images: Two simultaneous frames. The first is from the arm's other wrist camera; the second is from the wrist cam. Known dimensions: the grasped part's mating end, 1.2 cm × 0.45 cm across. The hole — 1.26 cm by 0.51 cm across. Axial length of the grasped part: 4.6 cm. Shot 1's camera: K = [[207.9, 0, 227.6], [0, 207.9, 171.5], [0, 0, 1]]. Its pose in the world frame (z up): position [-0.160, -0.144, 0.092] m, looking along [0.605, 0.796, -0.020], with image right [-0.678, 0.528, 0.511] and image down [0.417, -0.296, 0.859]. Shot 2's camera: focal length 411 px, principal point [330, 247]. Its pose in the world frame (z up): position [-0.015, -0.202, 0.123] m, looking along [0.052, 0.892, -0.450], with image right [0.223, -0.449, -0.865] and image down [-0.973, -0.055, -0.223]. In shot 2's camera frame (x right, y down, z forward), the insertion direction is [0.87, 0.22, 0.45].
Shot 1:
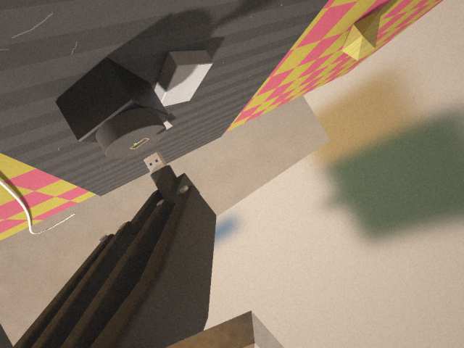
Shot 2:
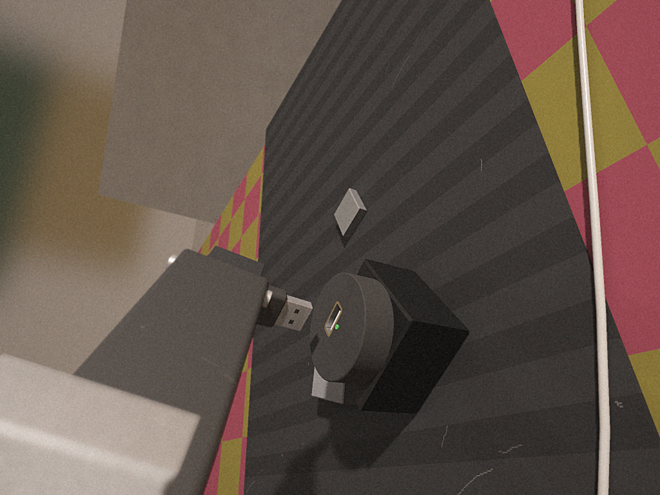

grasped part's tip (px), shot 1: [151, 155]
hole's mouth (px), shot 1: [139, 143]
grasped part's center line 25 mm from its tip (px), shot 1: [168, 185]
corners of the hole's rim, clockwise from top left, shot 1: [131, 148], [144, 138], [148, 139], [135, 148]
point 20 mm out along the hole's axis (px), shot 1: [153, 167]
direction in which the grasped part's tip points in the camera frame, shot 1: [-0.48, -0.87, -0.09]
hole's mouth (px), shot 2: [333, 318]
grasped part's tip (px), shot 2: [305, 316]
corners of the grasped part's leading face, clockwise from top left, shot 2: [311, 302], [313, 308], [300, 331], [298, 325]
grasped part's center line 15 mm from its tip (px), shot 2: [271, 307]
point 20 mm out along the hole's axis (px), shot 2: [289, 311]
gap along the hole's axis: 11.2 mm
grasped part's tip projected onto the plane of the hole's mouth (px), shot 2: [329, 320]
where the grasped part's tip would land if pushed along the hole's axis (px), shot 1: [143, 142]
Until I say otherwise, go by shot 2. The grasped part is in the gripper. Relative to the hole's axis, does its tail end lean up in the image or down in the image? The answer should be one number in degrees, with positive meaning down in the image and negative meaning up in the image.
-6
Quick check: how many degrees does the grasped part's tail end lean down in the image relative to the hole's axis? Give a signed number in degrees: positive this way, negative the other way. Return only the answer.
-6
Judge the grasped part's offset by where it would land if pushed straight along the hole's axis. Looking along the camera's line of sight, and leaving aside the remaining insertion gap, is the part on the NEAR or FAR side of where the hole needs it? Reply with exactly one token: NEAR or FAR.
FAR
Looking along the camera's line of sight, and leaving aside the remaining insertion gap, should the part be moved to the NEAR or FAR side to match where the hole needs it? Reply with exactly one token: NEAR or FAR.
NEAR
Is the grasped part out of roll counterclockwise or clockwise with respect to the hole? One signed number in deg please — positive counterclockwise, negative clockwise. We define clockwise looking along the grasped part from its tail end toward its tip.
0
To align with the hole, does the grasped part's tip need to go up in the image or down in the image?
up
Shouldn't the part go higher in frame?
Yes
